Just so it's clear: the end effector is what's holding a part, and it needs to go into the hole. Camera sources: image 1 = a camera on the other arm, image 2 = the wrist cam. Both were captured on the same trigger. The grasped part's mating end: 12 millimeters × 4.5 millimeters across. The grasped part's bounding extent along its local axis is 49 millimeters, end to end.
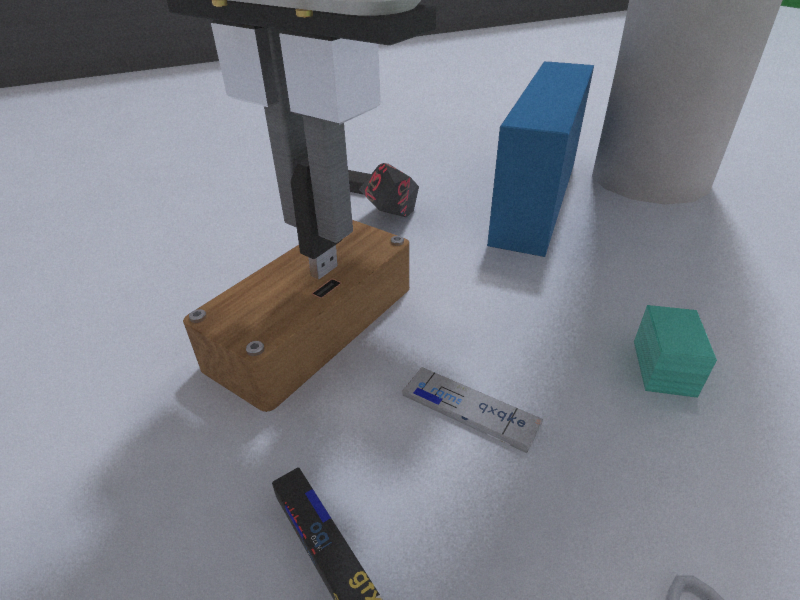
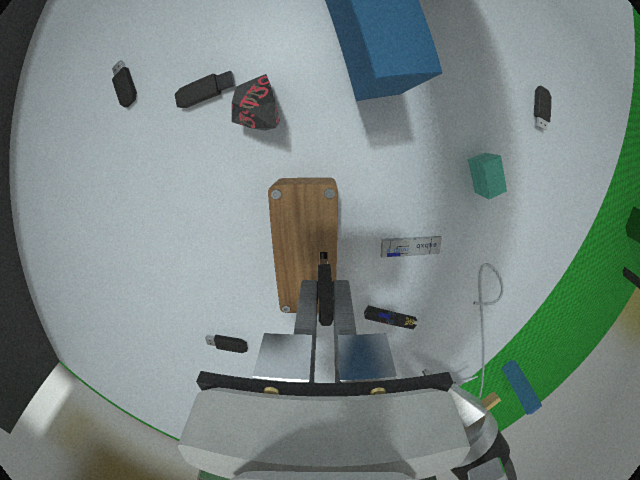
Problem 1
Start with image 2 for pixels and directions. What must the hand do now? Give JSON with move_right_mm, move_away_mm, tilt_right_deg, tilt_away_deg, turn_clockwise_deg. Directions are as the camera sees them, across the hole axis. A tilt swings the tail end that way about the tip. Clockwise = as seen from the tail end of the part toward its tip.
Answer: {"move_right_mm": 0.0, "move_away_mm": -0.2, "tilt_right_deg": -2, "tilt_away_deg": 0, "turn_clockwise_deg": 0}
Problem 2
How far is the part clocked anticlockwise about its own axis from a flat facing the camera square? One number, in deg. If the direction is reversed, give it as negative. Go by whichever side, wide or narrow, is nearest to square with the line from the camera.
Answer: -3
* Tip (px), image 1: (324,271)
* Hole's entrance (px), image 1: (326,288)
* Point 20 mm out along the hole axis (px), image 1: (321,248)
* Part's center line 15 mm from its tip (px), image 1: (321,240)
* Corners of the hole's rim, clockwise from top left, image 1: (312,293), (332,279), (341,282), (321,297)
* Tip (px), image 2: (323,266)
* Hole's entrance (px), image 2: (323,260)
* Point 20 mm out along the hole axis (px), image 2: (323,275)
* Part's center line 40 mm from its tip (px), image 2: (325,305)
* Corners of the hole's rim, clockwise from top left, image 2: (320,251), (327,251), (327,267), (320,267)
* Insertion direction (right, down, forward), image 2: [0.02, -0.40, 0.91]
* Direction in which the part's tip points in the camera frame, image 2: [-0.01, -0.41, 0.91]
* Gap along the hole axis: 0.90 cm
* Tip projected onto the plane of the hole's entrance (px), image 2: (323,260)
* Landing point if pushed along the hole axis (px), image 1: (326,288)
